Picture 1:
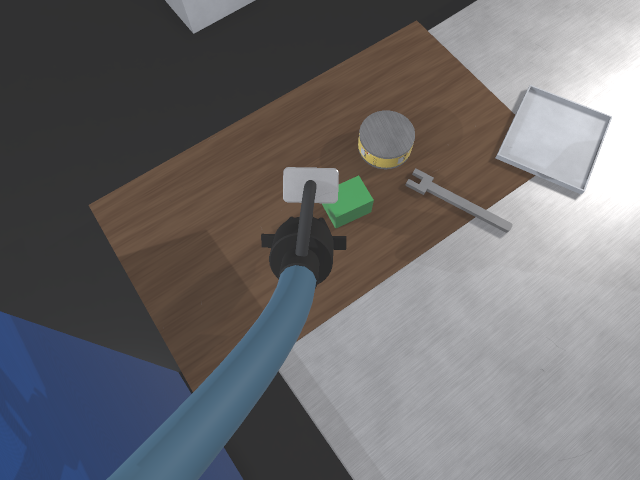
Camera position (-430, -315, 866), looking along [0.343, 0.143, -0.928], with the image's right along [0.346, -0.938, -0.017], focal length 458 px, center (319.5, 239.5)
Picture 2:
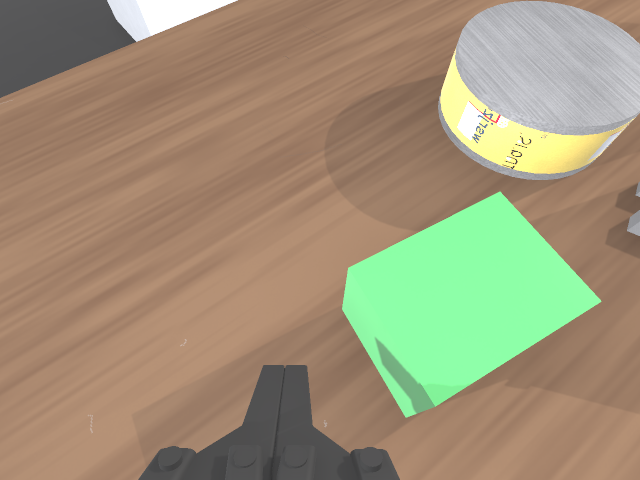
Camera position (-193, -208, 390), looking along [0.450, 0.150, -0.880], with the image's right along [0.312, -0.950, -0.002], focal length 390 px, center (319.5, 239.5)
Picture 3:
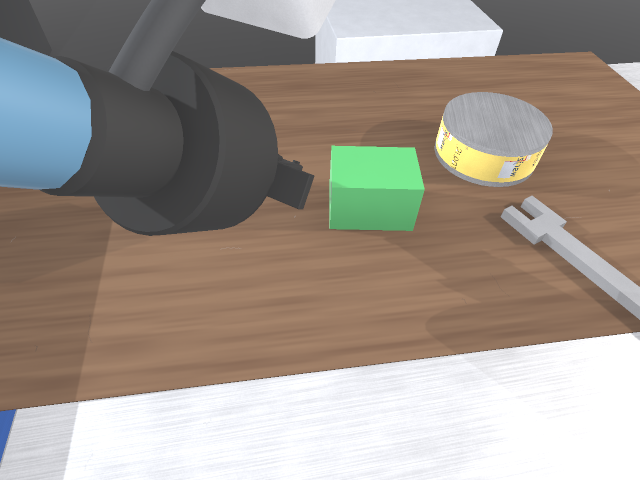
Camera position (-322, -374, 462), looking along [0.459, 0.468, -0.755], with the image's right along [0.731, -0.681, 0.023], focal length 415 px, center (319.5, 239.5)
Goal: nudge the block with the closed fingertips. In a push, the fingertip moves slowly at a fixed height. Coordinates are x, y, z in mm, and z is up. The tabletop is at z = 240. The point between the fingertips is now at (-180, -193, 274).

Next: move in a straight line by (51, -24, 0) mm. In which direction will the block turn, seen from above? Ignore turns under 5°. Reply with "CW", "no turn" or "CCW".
CW
